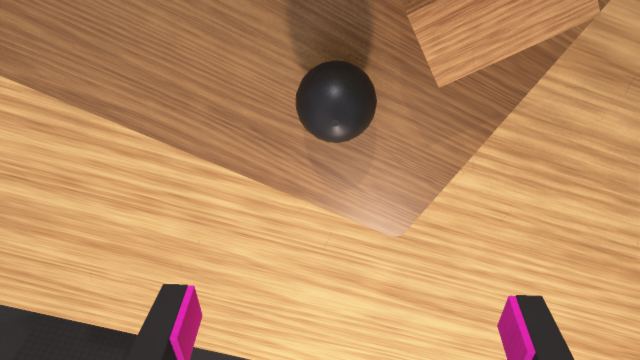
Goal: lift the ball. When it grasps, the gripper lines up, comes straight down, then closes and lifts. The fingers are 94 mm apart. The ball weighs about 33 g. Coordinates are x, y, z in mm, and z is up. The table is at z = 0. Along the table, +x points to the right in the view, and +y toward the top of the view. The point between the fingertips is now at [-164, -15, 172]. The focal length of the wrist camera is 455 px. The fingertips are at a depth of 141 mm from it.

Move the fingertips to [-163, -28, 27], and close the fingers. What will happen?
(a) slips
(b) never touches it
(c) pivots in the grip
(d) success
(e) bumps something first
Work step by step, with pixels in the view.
Open fingertips: [268, 109] and [430, 111]
Their height above the table: 27 mm
Way in: clear.
The fingers overlap it by 20 mm from their tips.
Width at the pads: 46 mm
Once gripped, the pads press on it about 10° from head-on.
Weight: about 33 g
Center of mass: [335, 102], 4 mm horizontally from the middle of where it's gripped
The pads can hold that.
Answer: d

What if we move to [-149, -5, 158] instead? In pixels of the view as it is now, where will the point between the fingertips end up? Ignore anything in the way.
[396, 250]

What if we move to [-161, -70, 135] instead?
[350, 311]
